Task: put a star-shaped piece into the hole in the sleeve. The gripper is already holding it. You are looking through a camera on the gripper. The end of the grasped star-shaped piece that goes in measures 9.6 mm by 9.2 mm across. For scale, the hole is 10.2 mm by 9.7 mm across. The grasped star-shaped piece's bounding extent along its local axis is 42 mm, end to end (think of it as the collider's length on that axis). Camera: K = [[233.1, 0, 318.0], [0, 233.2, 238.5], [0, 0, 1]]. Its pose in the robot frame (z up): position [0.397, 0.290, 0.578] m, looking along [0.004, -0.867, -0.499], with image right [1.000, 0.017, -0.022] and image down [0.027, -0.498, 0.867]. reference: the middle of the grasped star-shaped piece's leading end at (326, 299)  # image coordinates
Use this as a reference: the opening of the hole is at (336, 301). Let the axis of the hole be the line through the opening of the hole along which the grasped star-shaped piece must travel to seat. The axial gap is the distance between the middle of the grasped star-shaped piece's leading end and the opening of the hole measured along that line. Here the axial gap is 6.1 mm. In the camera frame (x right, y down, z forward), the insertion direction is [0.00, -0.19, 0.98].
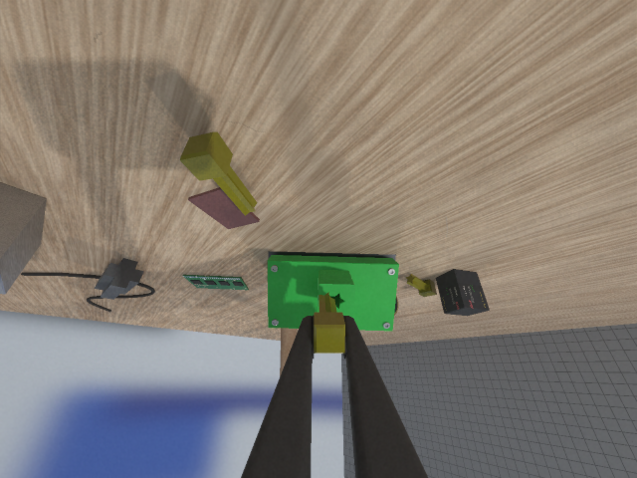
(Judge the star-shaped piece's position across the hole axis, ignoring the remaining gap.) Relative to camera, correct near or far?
Far
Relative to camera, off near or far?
Near
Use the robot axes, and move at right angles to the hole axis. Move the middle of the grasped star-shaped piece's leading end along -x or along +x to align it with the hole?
+x
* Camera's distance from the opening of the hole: 14.9 cm
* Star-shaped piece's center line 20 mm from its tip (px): (327, 315)
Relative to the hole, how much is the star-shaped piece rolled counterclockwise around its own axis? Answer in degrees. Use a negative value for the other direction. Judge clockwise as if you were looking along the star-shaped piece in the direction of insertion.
1.7
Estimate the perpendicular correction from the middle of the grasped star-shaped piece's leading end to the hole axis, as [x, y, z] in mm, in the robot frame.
[6.6, -2.5, 2.9]
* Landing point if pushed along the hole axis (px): (325, 294)
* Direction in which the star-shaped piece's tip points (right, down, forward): [0.00, -0.15, 0.99]
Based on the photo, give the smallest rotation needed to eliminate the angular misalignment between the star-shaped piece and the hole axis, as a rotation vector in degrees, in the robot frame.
[2, 0, 0]
